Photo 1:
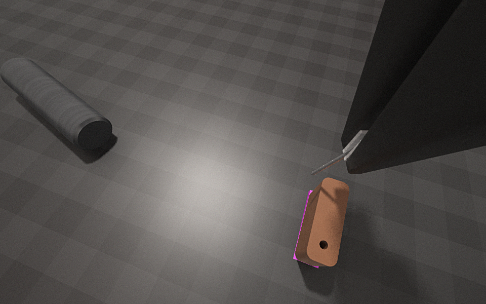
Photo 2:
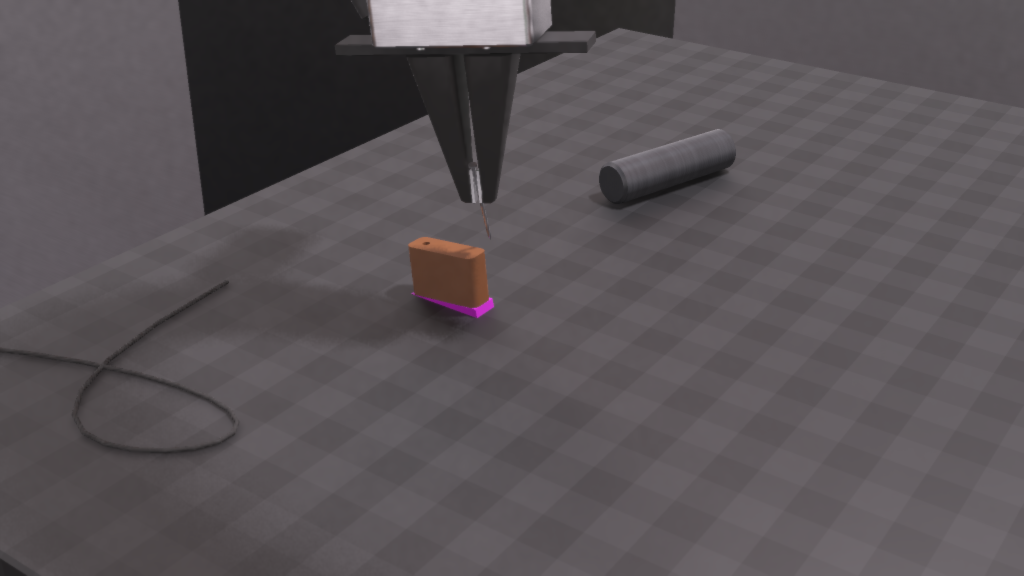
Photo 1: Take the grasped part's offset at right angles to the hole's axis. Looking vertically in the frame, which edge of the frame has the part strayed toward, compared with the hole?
The top edge
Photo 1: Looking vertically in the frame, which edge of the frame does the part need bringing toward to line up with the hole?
The bottom edge
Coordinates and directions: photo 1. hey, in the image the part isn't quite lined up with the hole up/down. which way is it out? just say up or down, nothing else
up
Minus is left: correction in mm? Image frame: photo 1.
2.6 mm
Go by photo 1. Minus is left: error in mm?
-2.6 mm
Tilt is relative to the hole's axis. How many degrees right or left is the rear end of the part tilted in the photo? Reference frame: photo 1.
18° right.
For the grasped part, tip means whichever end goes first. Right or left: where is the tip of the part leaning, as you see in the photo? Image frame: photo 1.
left
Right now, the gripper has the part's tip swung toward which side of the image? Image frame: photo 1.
Left
